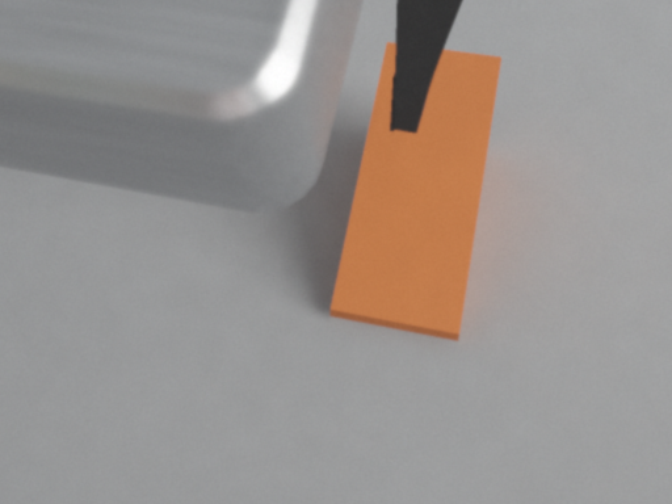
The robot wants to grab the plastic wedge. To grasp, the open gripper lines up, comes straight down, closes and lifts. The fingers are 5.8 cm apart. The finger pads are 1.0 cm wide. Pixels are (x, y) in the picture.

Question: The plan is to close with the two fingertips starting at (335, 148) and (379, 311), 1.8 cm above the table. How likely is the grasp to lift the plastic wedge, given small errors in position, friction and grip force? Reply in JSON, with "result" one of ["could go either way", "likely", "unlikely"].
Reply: {"result": "unlikely"}
